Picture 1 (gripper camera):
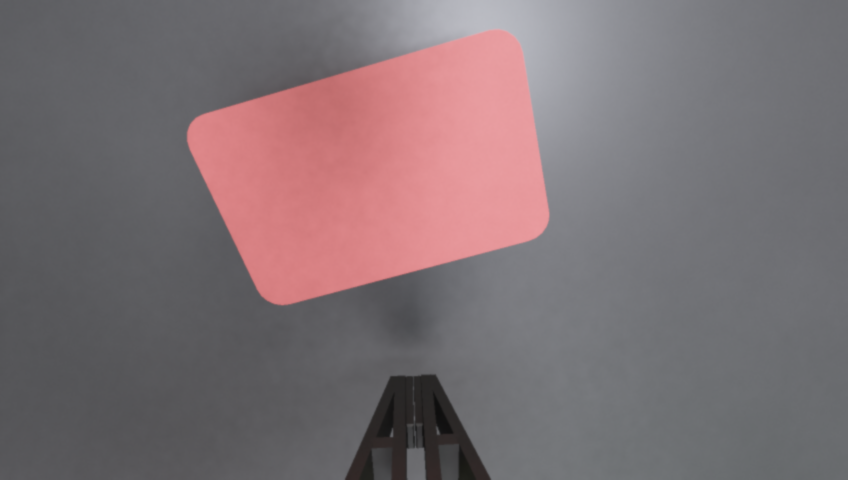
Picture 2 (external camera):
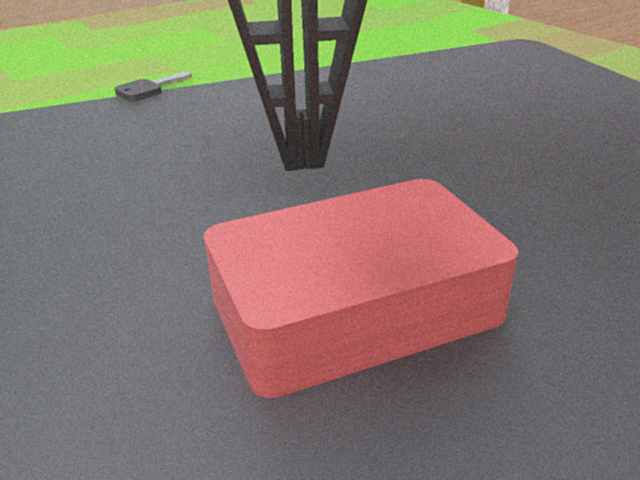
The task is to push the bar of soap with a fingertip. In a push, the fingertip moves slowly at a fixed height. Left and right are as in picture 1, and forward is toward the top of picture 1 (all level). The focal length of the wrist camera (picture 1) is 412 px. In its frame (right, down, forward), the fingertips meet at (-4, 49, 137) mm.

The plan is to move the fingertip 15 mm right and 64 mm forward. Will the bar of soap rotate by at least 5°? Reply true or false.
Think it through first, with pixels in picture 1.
The push goes from (413, 386) to (464, 199).
In picture 1, it goes mostly up.
The center of mass is at (380, 172).
The push's line passes right of the center of mass.
Pushing up, right of the center of mass, turns it counterclockwise.
Answer: true

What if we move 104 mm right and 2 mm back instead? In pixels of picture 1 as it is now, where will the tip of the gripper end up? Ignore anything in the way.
(712, 381)
